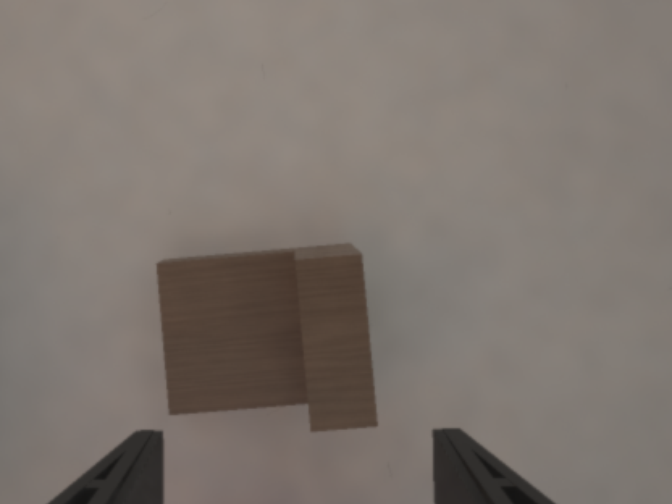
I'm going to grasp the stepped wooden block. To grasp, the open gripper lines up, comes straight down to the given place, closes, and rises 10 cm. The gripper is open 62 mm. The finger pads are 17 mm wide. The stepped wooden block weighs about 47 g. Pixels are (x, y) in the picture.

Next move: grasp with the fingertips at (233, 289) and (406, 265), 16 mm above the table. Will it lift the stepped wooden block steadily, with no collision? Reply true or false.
true
